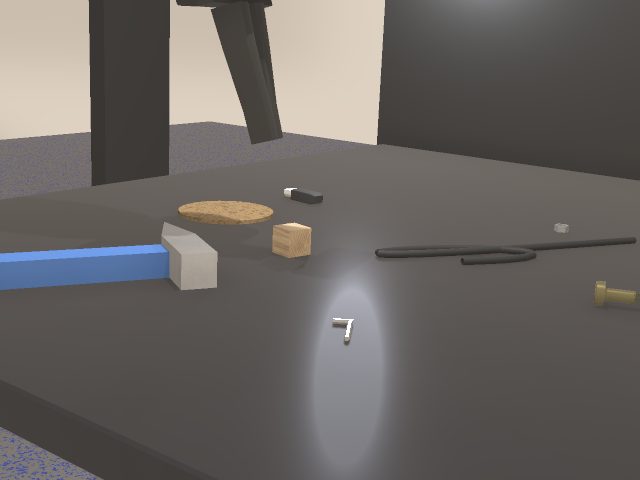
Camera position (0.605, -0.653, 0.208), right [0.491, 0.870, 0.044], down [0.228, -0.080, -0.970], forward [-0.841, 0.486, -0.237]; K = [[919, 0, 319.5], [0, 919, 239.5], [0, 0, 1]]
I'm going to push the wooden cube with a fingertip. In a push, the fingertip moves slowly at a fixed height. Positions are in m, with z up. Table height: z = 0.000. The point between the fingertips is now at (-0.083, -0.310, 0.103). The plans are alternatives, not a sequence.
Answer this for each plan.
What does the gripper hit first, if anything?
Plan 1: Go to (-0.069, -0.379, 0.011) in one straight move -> The hammer
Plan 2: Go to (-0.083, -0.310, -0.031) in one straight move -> The table
